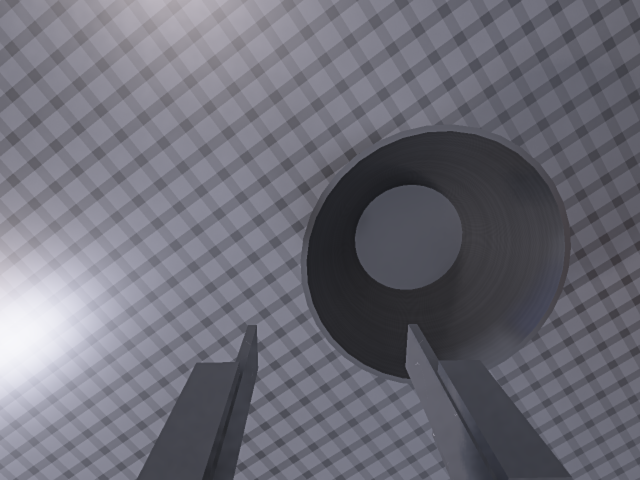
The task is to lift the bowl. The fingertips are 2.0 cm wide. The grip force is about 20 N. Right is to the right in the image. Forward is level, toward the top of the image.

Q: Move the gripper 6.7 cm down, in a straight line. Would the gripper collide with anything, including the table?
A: No.
